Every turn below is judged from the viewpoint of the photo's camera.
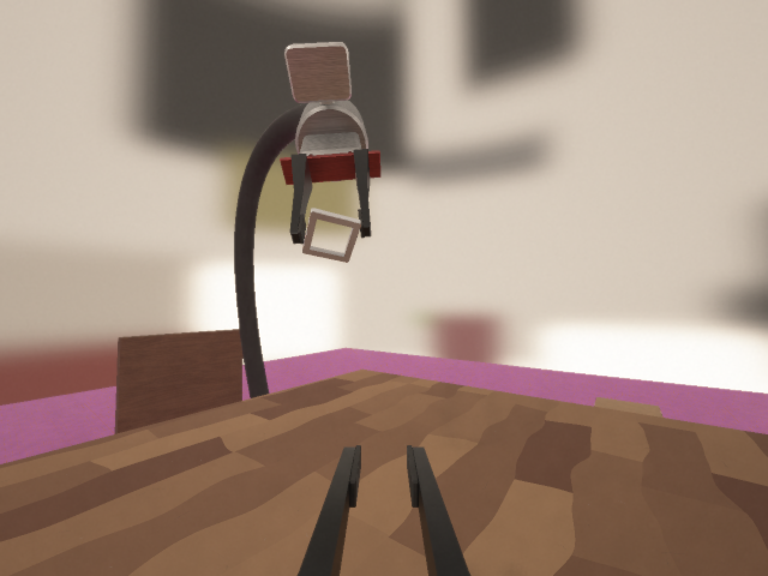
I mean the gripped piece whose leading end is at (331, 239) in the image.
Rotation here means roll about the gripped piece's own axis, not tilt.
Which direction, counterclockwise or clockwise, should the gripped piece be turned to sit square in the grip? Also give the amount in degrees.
22 degrees counterclockwise
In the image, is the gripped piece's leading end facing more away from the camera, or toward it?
Toward
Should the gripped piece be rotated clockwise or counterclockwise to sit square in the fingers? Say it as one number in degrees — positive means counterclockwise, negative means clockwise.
22
